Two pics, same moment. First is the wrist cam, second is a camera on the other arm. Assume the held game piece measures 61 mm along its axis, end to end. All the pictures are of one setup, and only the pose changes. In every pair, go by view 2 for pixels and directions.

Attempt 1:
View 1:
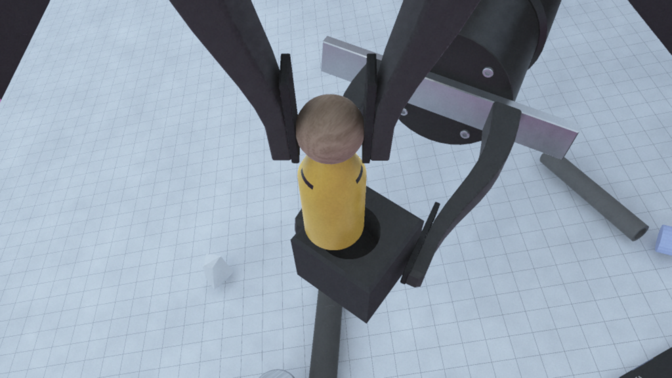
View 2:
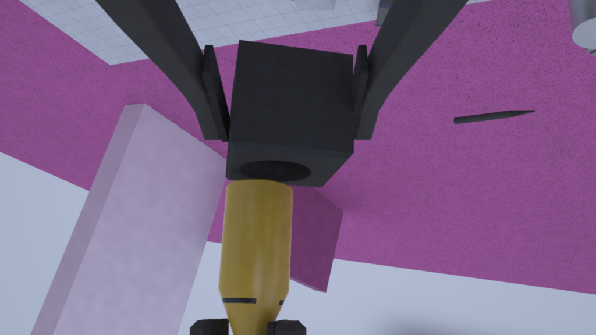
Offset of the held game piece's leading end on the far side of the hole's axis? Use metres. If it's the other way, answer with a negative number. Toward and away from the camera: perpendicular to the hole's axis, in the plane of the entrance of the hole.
0.0025

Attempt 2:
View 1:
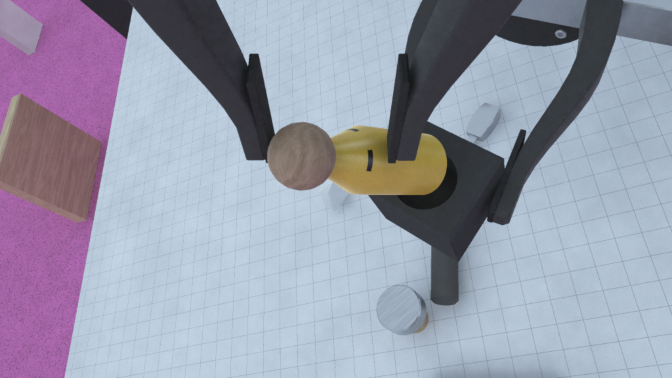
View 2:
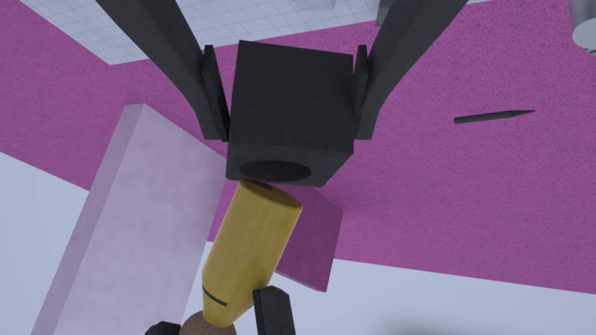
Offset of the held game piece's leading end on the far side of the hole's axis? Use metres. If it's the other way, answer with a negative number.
-0.0023

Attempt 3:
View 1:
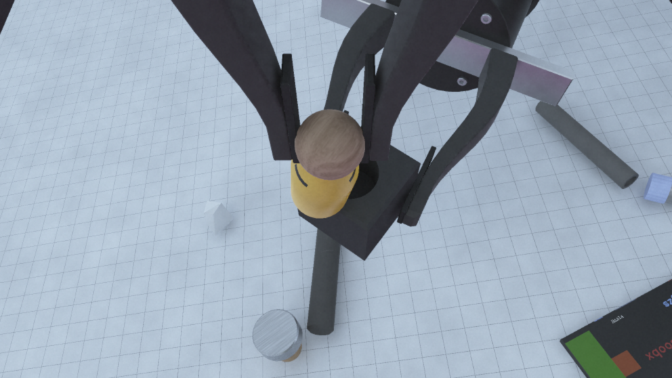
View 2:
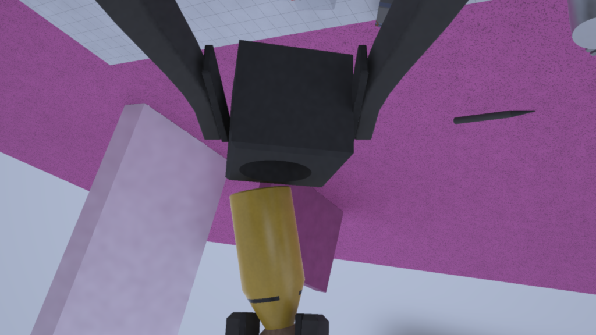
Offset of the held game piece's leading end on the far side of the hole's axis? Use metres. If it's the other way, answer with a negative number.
0.0130
